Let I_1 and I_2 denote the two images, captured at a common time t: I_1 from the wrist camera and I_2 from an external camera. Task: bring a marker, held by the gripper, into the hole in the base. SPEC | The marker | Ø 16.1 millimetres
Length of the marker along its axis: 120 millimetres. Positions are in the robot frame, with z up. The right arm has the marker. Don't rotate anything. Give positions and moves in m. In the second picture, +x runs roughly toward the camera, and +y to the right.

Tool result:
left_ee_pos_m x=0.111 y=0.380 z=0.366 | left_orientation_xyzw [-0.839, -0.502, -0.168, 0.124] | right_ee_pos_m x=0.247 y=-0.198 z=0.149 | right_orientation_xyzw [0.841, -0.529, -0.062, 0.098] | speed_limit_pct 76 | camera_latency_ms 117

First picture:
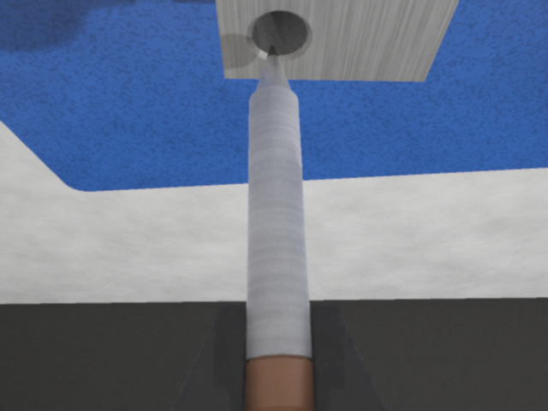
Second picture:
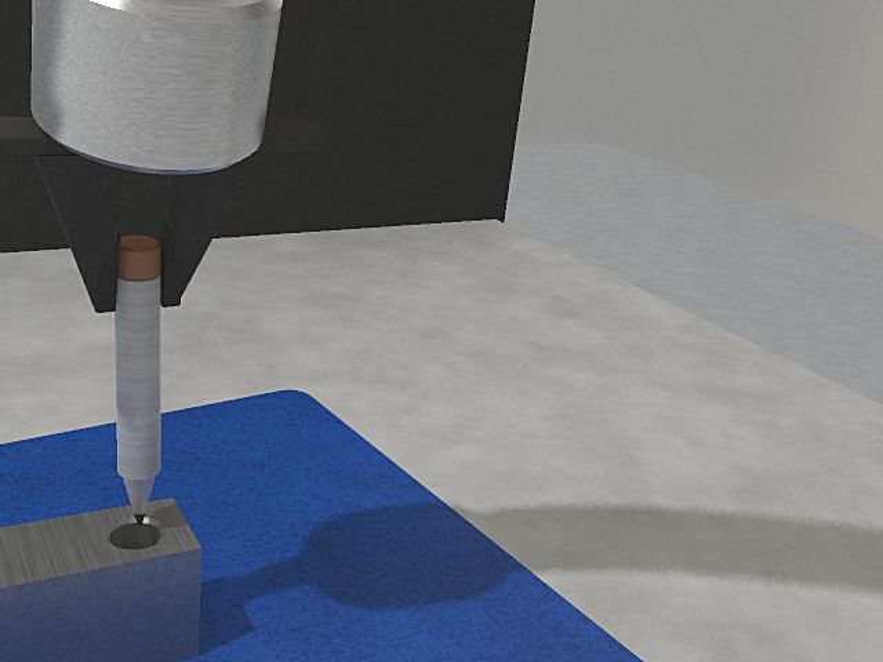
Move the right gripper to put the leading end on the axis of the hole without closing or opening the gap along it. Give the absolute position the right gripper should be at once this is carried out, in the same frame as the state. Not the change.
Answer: x=0.251 y=-0.199 z=0.149
